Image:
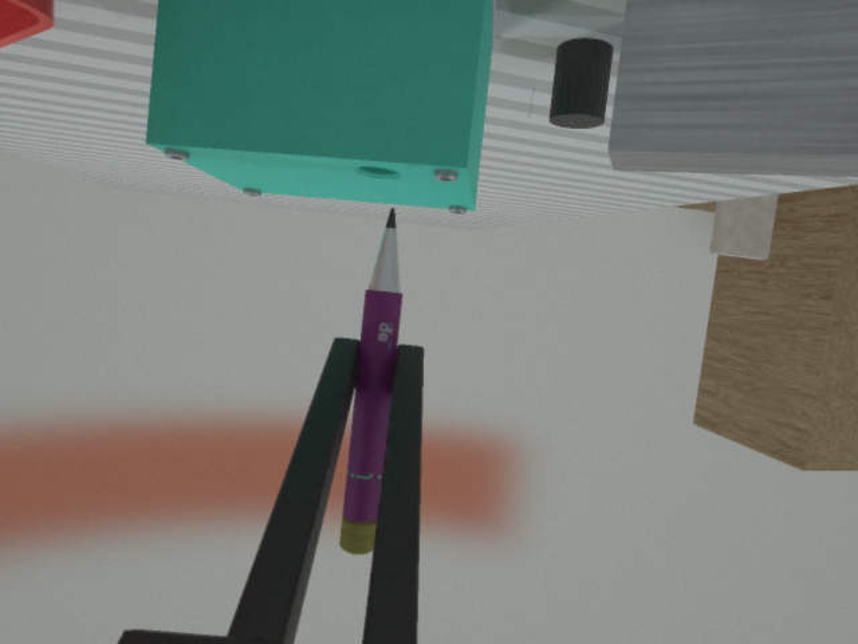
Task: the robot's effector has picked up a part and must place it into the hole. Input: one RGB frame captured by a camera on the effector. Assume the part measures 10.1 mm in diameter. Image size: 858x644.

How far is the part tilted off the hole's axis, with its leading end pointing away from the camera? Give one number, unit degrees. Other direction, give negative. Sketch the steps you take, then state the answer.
Leading end at (392, 208)
50 mm back along its center line: (373, 394)
If it were straight, that would be at (373, 394)
The difference has a component of 0.0 px closer to the camera
At about 0.63 px/mm, that's 0.0 / 0.63 = 0.0 mm
Its tail end leans asin(0.0 / 50) = 0° that way
Answer: 0

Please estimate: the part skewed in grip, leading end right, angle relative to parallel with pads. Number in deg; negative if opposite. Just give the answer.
0

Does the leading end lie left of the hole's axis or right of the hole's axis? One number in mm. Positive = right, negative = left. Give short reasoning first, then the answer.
Leading end at (392, 208), hole at (377, 173)
Gap along the axis ≈ 9.2 mm
Pushed straight in, it lands at (396, 173)
Its miss has a component of 18.6 px right
Scale that way ≈ 3.76 px/mm
Offset = 18.6 / 3.76 = 4.9 mm
Answer: 4.9
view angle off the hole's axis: 77°
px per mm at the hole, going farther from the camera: 0.8
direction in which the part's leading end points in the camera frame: [0.11, -0.99, -0.03]
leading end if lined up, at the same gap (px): (374, 207)
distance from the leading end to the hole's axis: 5.5 mm
